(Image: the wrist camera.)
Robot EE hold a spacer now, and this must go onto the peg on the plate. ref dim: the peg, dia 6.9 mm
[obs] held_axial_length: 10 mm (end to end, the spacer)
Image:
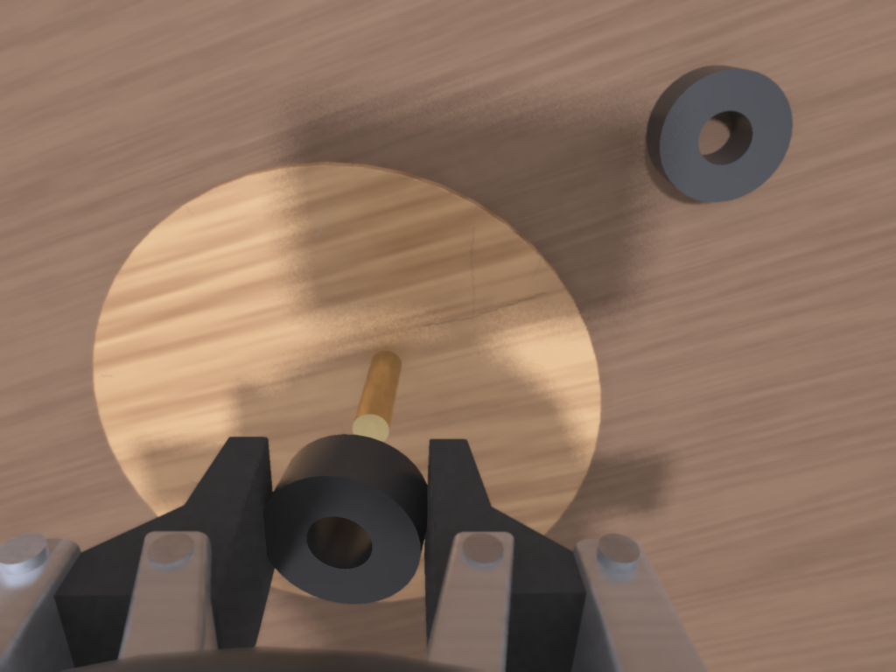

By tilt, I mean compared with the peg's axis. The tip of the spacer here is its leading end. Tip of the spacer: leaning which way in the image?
Right

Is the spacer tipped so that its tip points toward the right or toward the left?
Its tip points toward the right.

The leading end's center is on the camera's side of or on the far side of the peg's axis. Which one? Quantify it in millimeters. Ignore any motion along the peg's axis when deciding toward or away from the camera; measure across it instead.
3.3 mm to the camera's side

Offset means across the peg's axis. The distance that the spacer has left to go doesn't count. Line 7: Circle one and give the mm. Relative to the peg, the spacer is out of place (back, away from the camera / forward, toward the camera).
Forward, toward the camera, 3.3 mm

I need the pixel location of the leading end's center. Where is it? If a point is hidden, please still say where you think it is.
(357, 496)

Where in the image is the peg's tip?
(370, 429)

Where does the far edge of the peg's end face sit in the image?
(367, 444)

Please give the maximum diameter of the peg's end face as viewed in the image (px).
37

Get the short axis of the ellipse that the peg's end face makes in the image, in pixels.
30

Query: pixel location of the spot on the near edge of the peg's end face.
(374, 414)

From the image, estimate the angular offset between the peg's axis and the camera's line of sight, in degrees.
35

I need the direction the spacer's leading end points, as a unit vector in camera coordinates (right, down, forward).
[0.12, -0.42, 0.90]

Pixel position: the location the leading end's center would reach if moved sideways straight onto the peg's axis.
(351, 512)
